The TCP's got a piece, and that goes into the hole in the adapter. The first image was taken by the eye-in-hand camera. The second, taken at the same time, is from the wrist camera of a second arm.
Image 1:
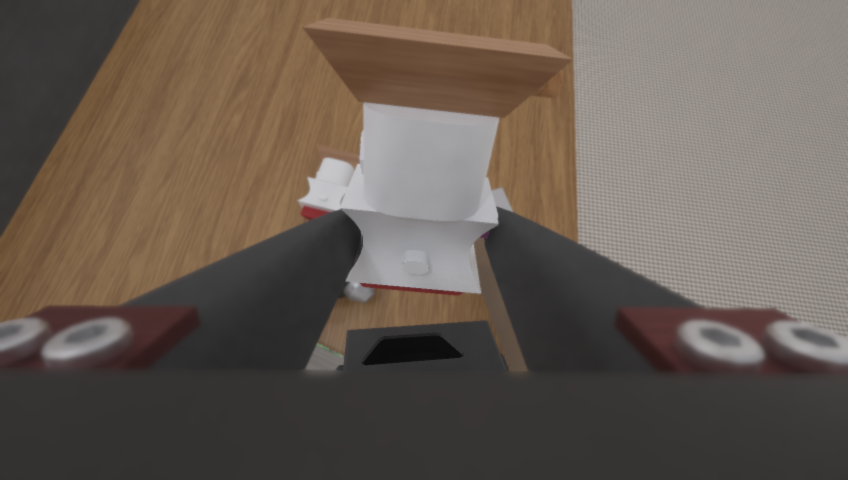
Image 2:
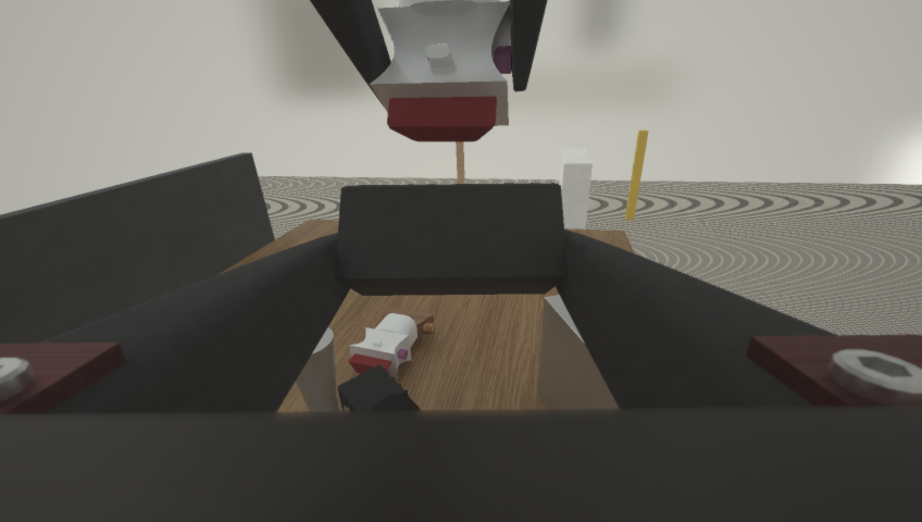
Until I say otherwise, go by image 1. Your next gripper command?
Swing the piece's tail end 5 degrees left and 6 degrees to the far side, pivoting on its tip. Twist it 7 degrees counterclockwise, as seen from its tail end. Shift the piece 0.006 m to the near side. Then slide it straight in.
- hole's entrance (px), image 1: [412, 347]
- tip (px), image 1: [412, 280]
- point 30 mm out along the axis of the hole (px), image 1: [412, 286]
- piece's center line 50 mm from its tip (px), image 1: [426, 152]
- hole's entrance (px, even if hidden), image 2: [439, 203]
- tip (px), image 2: [442, 134]
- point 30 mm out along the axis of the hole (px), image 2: [440, 119]
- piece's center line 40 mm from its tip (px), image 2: [450, 29]
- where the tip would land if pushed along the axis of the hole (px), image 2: [442, 210]
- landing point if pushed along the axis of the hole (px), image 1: [412, 335]
